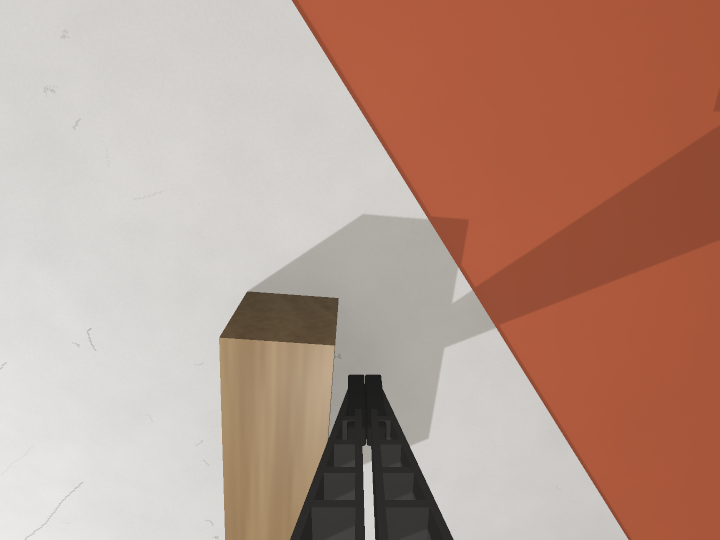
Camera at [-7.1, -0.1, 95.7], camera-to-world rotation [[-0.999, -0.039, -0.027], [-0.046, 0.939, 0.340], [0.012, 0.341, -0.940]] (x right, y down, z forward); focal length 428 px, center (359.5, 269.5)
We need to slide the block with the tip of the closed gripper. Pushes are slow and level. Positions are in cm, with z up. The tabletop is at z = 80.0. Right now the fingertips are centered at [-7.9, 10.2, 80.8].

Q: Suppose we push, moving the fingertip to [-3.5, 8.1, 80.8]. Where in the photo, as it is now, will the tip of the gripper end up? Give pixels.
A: [255, 331]

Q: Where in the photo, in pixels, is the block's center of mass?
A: [282, 423]

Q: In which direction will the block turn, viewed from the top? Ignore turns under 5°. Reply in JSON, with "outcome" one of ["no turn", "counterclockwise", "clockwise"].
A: {"outcome": "counterclockwise"}

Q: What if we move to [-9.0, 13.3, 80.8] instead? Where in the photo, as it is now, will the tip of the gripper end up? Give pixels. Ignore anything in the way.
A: [386, 443]
